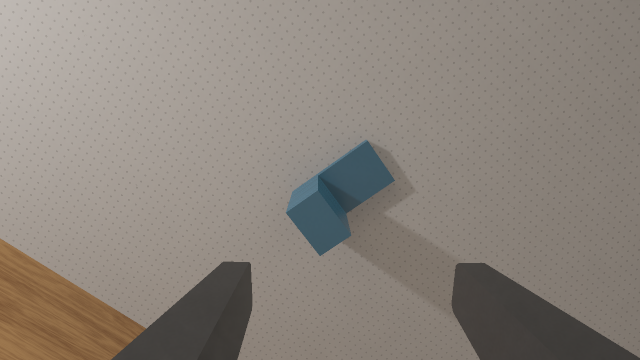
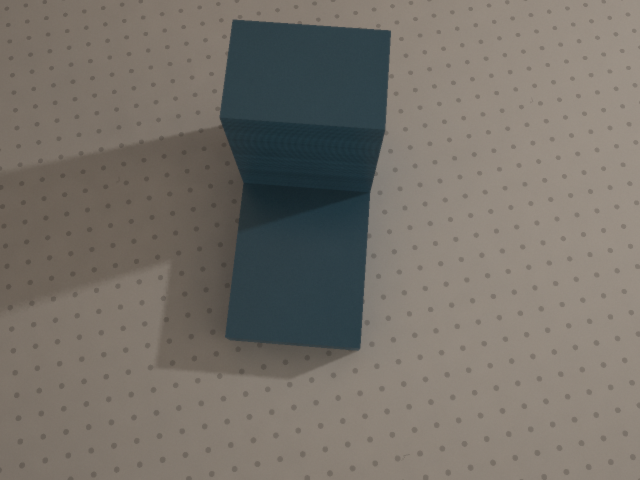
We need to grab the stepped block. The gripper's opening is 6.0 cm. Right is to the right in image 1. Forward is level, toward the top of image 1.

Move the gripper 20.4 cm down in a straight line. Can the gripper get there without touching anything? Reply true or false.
true
